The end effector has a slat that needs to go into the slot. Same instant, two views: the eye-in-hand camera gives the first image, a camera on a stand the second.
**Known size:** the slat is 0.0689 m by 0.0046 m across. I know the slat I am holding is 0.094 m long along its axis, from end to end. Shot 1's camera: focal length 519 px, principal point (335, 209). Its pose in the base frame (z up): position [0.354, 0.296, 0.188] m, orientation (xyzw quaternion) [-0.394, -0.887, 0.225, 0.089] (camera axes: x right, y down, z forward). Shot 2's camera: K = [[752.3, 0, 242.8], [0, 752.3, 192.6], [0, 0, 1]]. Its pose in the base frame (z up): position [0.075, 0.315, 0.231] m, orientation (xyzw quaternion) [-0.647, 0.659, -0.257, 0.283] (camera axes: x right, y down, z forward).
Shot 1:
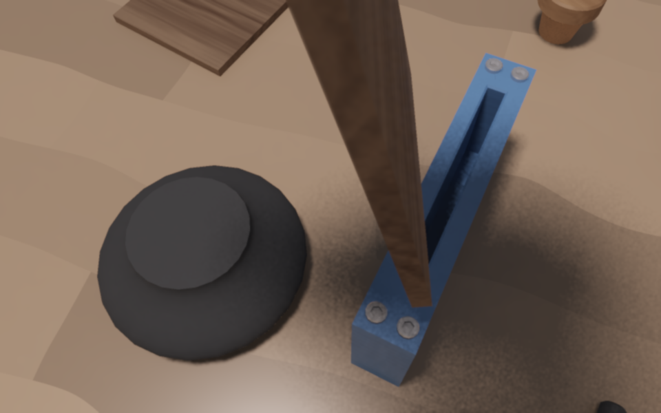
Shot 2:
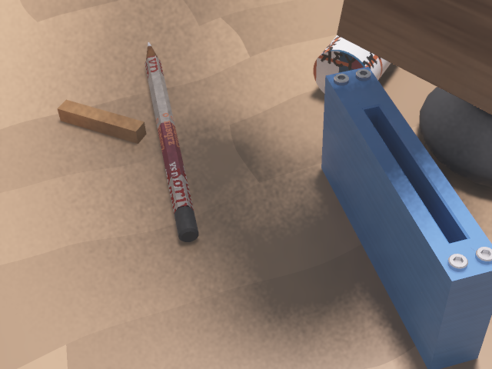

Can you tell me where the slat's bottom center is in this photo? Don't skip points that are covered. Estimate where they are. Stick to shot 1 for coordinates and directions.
(411, 177)
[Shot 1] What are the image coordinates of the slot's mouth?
(460, 168)
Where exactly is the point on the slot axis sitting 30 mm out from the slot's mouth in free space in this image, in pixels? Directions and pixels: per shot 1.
(482, 106)
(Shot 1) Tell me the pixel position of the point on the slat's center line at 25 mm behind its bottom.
(398, 120)
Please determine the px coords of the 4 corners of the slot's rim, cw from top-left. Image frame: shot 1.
(488, 86), (505, 92), (427, 267), (407, 258)
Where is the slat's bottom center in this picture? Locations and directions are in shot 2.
(414, 71)
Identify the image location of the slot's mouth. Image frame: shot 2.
(410, 167)
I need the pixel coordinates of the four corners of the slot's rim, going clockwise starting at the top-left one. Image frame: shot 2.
(363, 108), (378, 105), (467, 237), (449, 242)
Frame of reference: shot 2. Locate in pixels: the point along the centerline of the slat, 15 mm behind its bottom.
(425, 31)
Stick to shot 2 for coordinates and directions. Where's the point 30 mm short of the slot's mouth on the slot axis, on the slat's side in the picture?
(421, 98)
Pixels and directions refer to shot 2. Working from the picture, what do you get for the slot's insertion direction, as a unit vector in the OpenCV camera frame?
[0.04, 0.71, 0.71]
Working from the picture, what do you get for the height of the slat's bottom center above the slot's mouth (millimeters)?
22.1
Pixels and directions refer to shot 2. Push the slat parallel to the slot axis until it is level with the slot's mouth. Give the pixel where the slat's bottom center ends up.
(406, 120)
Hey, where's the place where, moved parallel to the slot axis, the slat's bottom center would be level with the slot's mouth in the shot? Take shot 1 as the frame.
(403, 216)
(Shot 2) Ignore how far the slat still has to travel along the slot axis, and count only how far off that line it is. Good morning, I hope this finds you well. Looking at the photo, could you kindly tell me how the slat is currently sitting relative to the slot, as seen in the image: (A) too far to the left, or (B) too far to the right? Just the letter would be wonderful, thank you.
A
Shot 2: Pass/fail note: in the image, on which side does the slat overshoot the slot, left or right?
Left
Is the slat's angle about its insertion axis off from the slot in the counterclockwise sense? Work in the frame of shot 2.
Yes.
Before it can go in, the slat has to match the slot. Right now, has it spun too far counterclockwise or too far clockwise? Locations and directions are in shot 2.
counterclockwise
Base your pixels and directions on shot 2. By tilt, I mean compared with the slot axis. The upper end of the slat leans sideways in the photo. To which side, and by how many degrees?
Right, 7°
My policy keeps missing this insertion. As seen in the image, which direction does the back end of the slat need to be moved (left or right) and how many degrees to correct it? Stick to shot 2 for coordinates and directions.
Left, 7 degrees
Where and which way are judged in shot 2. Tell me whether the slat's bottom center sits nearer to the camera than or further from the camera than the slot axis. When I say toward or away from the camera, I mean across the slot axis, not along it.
Further
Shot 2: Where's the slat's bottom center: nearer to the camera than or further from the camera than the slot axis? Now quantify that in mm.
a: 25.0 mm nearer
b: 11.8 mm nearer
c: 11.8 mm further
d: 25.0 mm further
d
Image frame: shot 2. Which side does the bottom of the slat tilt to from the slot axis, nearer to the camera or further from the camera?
Nearer
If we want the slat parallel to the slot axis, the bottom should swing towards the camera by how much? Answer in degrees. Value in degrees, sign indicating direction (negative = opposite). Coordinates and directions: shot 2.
-11
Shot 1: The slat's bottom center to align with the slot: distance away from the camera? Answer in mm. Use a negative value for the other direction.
22.0
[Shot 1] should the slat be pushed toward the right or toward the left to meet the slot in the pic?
toward the right
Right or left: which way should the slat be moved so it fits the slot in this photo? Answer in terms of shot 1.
right
